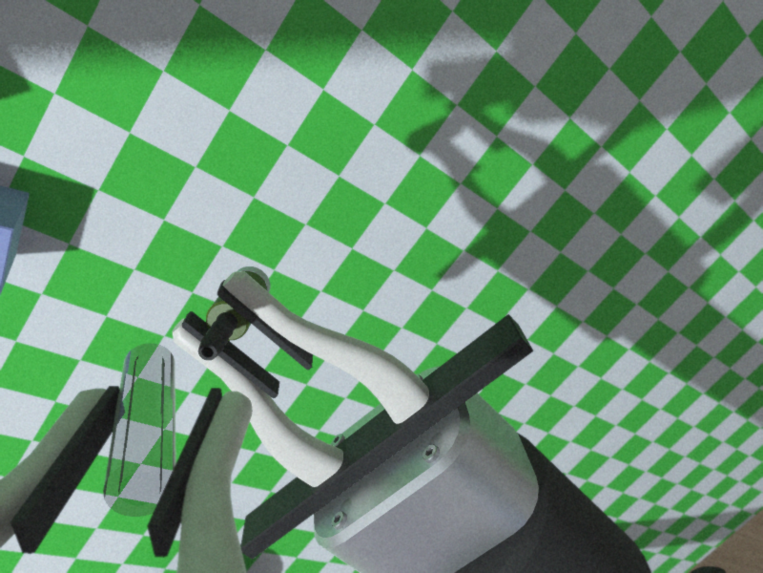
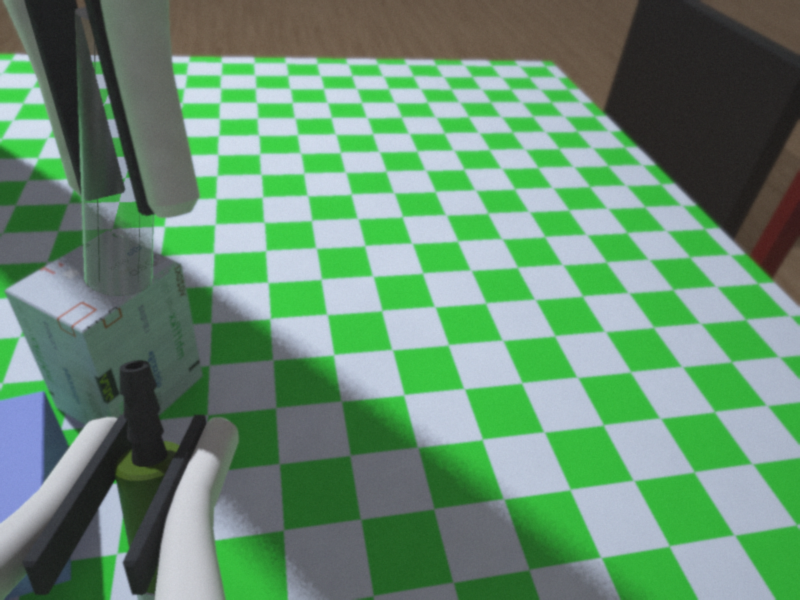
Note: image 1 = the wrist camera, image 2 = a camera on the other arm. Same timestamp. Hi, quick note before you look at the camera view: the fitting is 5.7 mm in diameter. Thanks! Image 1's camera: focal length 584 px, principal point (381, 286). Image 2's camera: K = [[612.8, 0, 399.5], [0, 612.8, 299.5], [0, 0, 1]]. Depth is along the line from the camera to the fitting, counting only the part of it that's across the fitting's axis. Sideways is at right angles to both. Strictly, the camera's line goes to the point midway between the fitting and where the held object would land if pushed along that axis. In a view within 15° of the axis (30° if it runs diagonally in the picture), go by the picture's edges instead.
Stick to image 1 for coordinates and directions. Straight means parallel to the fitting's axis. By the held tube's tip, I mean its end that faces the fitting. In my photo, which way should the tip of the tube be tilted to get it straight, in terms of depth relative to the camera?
Toward the camera

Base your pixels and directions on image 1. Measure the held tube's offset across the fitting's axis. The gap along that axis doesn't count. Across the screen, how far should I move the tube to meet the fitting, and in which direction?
9 mm to the right

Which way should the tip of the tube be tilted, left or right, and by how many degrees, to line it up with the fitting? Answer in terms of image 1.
Right, 16 degrees

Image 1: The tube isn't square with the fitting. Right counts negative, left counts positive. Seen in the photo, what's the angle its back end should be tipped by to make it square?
16°
